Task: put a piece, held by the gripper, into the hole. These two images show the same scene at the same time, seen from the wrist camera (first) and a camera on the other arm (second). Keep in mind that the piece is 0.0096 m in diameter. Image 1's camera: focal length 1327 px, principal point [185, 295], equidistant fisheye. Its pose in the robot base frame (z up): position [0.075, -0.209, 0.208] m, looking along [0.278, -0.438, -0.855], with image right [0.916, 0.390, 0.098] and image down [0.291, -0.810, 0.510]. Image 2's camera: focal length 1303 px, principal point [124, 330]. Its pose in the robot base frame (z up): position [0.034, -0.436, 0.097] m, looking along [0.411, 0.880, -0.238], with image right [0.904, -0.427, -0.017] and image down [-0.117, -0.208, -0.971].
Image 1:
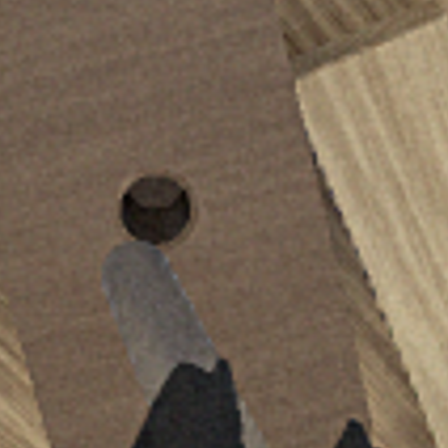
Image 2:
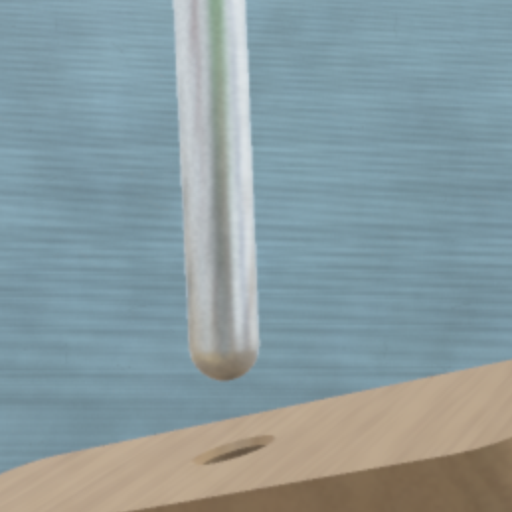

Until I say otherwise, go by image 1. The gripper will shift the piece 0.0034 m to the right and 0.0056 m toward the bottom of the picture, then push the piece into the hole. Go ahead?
No. That move goes the wrong way. Tilt the piece's tail end 10 degrees to the left and 10 degrees toward the top of the picture, pivoting on its tip. Move the piece 0.0034 m to the right and 0.0056 m toward the top of the picture. Then push it straight in.
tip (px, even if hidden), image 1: [130, 263]
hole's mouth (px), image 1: [155, 210]
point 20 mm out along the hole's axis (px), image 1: [154, 234]
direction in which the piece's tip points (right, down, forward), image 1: [-0.20, -0.38, 0.90]
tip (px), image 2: [225, 380]
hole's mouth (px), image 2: [232, 450]
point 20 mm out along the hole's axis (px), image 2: [190, 314]
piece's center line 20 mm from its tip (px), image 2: [219, 232]
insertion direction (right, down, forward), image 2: [0.30, 0.95, 0.07]
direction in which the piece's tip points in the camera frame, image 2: [0.05, 1.00, 0.07]
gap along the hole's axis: 0.0107 m
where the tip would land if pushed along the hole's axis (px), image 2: [248, 454]
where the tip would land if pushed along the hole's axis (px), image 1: [131, 249]
